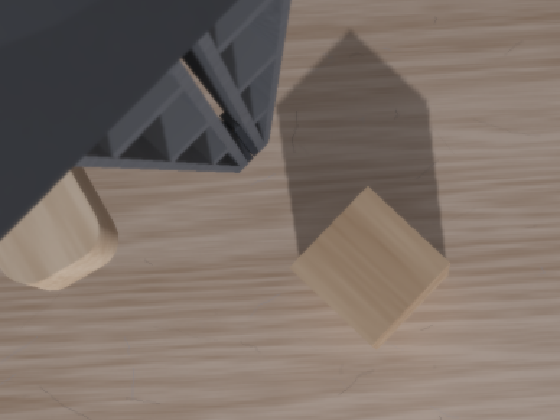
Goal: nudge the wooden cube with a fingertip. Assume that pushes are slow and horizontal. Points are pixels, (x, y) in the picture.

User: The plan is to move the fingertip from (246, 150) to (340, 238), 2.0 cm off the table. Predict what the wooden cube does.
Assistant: It slides along with almost no turn.
